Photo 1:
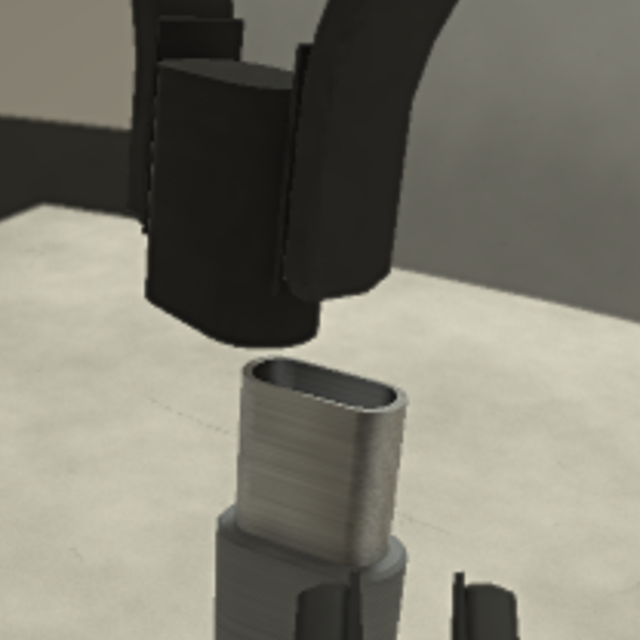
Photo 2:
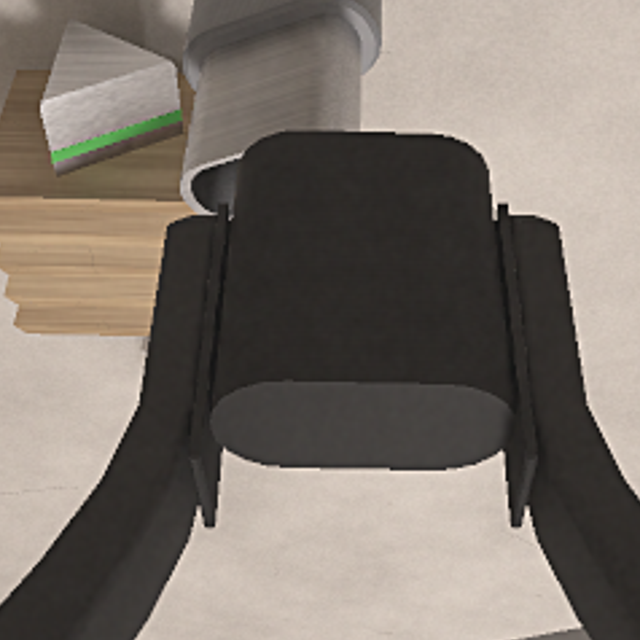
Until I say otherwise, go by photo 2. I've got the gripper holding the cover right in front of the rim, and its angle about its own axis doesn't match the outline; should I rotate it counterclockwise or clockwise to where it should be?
Rotate it 25° counterclockwise.
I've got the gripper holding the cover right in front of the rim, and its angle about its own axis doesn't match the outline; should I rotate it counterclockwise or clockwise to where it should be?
Rotate it 25° counterclockwise.
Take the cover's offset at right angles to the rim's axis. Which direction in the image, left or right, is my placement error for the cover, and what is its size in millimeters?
Right, 8.3 mm
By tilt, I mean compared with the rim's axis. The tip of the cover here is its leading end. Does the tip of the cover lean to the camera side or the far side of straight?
It leans to the camera side, by 2°.
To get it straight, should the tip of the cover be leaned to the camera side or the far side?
Lean it 2° to the far side.
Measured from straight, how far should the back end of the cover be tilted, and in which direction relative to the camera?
2°, toward the camera
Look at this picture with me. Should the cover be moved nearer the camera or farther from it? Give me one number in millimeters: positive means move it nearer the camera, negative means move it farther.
-6.2 mm
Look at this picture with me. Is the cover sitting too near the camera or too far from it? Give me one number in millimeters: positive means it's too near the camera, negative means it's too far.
+6.2 mm
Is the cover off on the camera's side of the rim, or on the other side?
the camera's side
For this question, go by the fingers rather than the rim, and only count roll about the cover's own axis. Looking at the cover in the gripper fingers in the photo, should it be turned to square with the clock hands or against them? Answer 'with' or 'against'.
against
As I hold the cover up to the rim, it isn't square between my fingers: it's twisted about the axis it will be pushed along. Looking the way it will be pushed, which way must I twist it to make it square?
Counterclockwise
